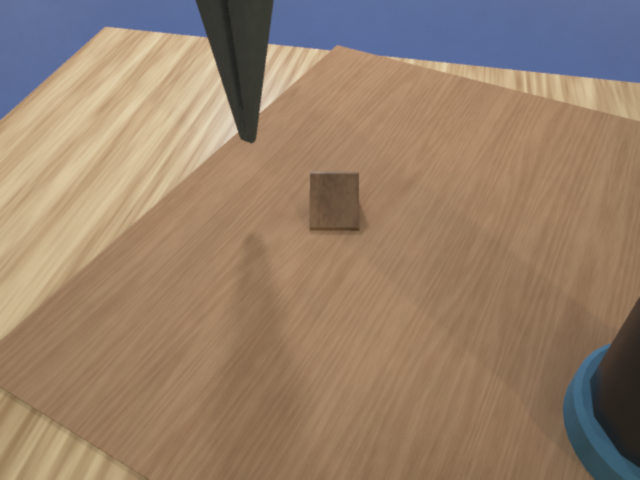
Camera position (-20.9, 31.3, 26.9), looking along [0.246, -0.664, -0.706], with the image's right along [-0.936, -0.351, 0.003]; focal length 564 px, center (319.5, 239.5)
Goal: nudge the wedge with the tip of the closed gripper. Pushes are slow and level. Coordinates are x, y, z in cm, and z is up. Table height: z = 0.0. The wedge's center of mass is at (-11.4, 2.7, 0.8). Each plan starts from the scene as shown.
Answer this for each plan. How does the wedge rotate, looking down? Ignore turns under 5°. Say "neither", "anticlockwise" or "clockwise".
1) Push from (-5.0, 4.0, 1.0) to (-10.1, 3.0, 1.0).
neither
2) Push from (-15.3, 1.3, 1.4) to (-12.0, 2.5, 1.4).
neither
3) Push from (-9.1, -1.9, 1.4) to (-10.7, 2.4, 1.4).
anticlockwise
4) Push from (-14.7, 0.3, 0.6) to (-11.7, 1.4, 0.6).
anticlockwise
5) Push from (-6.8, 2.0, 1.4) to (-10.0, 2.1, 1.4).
clockwise
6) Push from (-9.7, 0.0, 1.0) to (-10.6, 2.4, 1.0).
anticlockwise
